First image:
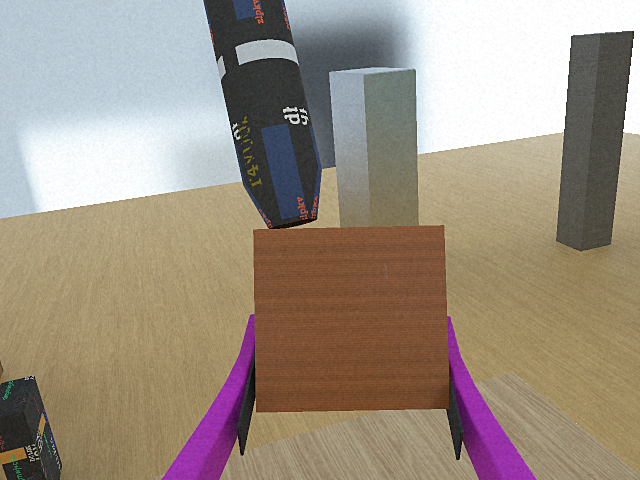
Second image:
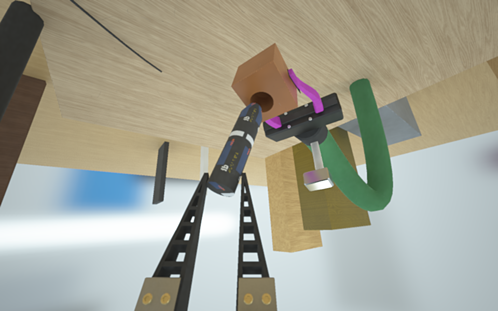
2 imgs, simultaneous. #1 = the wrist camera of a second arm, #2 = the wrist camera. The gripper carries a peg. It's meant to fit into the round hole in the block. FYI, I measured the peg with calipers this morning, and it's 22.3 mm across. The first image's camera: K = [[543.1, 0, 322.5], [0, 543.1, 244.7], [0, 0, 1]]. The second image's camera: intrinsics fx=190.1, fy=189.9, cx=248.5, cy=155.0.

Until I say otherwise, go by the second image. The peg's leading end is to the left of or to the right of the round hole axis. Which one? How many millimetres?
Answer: left, 6 mm
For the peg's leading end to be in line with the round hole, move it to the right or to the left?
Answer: right
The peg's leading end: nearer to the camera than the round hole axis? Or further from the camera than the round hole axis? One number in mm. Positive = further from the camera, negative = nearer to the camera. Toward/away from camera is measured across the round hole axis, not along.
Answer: +6
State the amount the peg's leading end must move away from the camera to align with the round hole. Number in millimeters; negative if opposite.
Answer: -6
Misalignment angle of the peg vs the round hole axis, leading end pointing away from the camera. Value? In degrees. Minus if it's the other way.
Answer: -7
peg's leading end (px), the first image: (293, 224)
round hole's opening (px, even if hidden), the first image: (323, 234)
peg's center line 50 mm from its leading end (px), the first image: (255, 51)
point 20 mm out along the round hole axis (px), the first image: (321, 162)
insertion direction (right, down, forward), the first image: [0.02, 1.00, -0.05]
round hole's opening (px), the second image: (261, 102)
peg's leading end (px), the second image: (254, 108)
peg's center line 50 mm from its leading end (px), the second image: (238, 145)
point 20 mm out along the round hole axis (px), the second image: (259, 114)
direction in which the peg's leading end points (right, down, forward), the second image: [0.29, -0.79, 0.55]
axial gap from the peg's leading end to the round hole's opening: 3 mm
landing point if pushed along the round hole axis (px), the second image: (255, 106)
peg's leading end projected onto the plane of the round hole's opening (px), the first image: (293, 234)
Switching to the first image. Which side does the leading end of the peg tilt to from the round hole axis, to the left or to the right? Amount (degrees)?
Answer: right, 11°
